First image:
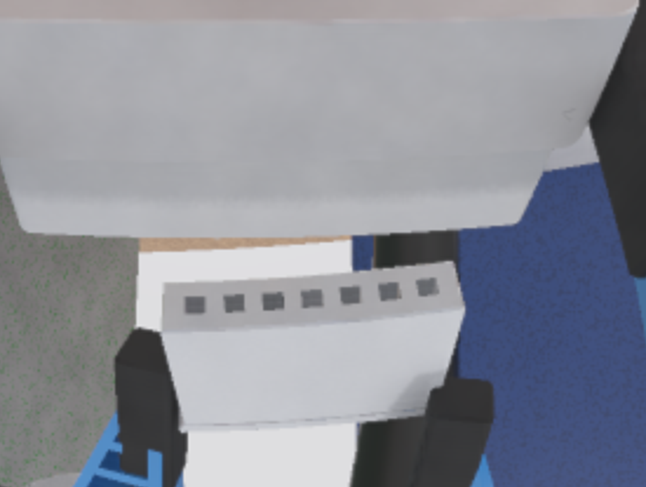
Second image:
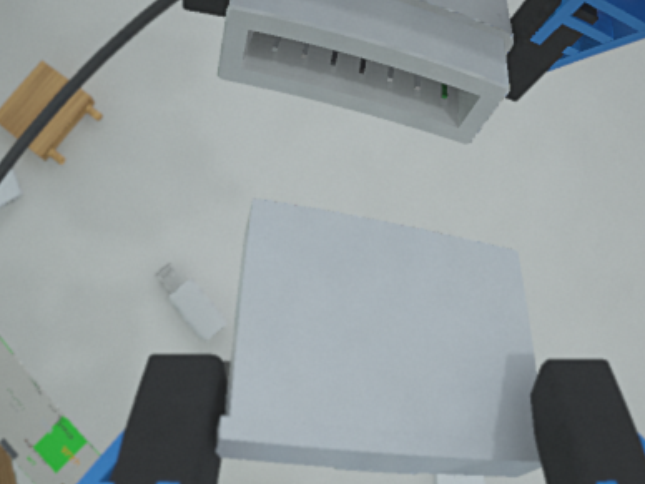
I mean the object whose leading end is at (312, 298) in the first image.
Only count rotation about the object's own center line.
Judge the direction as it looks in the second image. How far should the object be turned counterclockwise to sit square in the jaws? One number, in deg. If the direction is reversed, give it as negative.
+16

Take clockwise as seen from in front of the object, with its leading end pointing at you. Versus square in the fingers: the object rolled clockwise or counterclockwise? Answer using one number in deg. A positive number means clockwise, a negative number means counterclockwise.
-16

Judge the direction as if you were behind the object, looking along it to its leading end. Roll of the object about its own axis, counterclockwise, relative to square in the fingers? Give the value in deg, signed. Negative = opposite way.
-16

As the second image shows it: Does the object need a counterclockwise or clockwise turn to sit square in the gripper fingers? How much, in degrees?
16 degrees counterclockwise
